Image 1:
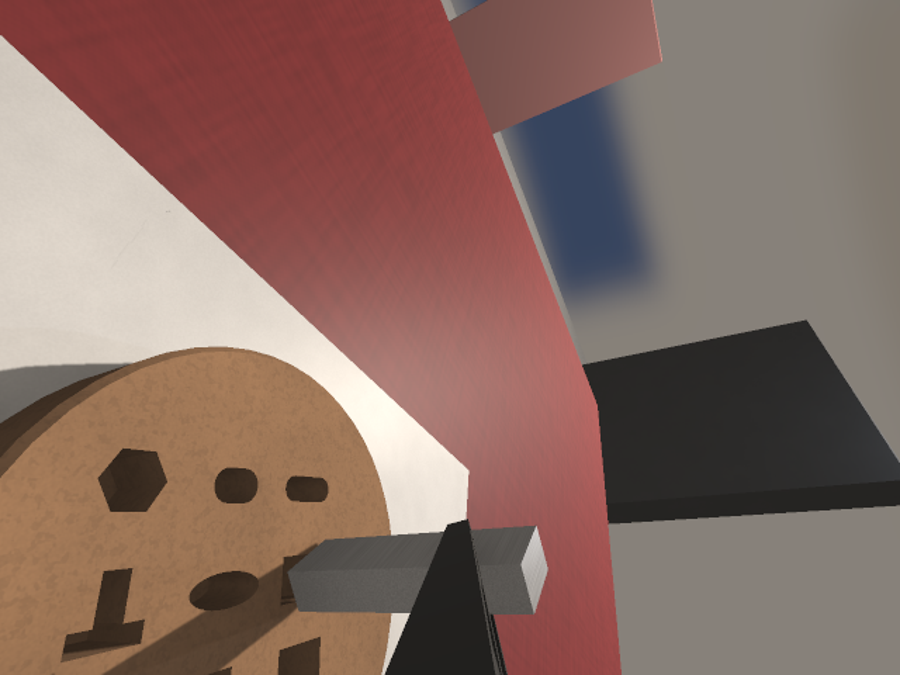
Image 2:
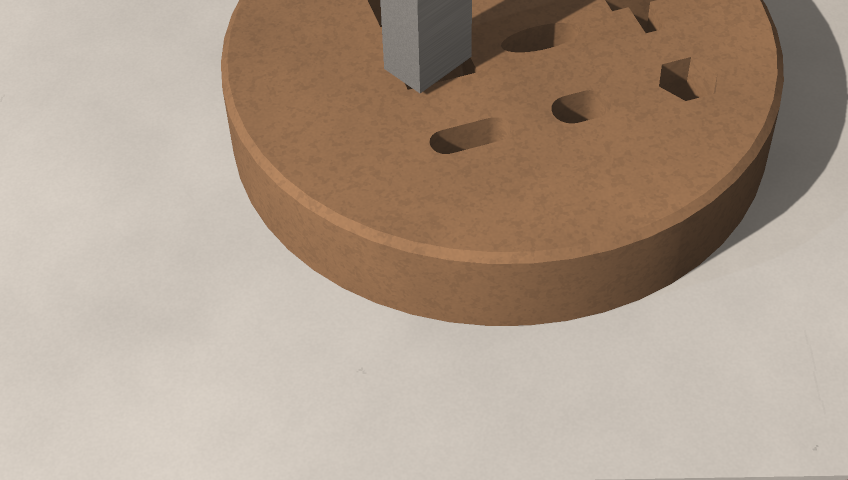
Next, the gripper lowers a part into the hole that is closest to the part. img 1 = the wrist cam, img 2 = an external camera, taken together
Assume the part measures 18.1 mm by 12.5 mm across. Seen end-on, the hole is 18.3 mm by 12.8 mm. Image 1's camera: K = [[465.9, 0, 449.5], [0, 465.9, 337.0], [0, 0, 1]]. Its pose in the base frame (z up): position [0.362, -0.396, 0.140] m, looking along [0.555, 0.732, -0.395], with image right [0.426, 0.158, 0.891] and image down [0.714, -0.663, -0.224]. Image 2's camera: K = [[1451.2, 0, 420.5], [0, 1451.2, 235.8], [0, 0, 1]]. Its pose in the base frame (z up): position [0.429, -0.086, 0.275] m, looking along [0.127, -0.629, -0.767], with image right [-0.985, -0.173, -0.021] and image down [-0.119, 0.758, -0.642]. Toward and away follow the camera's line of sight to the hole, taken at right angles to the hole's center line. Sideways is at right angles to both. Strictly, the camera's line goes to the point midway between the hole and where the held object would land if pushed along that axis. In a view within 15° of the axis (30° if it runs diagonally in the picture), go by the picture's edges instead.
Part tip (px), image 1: [312, 573]
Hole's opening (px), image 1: [304, 576]
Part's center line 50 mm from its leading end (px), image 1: [454, 569]
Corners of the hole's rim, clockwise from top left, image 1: [283, 556], [324, 552], [323, 595], [280, 605]
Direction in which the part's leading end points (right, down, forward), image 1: [-0.89, 0.22, 0.40]
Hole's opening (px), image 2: [434, 64]
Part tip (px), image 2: [427, 62]
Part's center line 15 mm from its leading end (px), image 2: [426, 16]
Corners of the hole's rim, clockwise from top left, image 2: [391, 56], [460, 39], [478, 72], [407, 89]
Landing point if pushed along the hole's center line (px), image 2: [428, 67]
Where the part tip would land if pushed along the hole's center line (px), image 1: [308, 573]

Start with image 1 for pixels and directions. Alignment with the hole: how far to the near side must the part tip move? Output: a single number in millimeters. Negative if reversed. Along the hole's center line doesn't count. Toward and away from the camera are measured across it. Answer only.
1.9

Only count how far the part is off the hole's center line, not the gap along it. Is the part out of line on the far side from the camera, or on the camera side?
On the far side from the camera, 1.9 mm.

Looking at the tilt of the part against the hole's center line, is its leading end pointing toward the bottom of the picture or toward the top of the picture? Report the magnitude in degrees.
0.0°

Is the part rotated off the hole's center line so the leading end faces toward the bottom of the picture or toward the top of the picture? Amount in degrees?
0.0°

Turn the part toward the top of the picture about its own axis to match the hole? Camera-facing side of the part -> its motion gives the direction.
Yes

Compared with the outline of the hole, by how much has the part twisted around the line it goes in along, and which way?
Anticlockwise, 26.4°.

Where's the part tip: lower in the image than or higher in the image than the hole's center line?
Higher
